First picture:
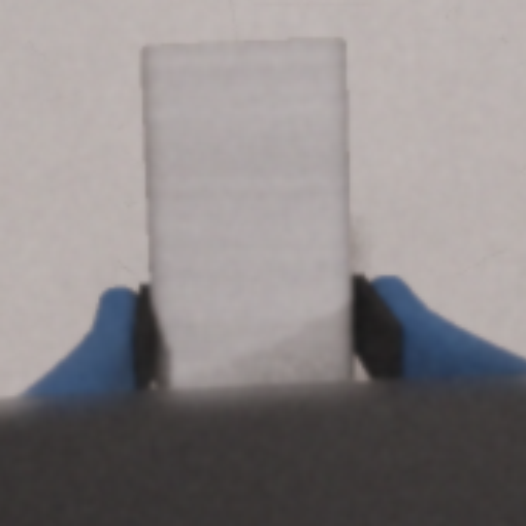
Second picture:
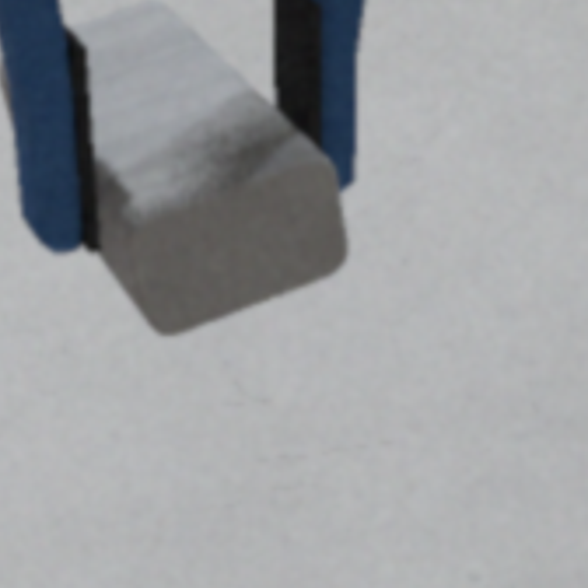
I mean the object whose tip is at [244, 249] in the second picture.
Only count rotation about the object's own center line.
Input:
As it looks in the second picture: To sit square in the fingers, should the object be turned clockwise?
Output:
yes

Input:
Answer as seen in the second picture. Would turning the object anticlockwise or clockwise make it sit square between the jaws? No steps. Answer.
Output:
clockwise
